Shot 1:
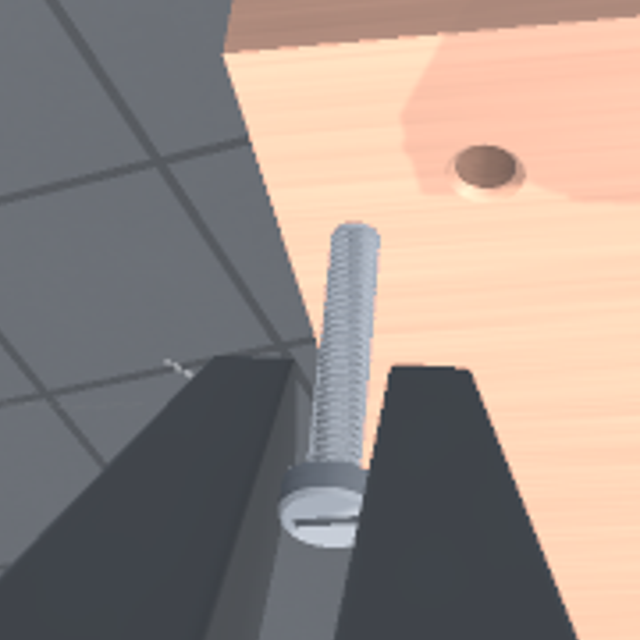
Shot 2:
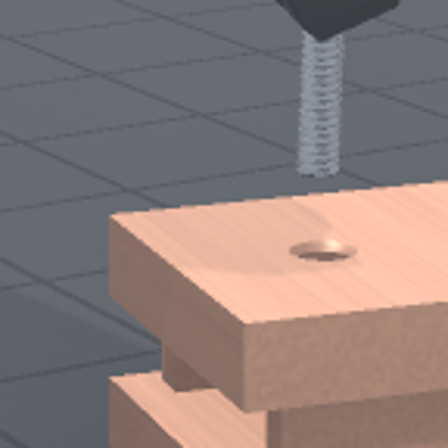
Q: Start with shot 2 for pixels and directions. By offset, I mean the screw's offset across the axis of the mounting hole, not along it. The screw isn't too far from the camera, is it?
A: No, it isn't.
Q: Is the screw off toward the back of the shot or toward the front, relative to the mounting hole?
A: Toward the front
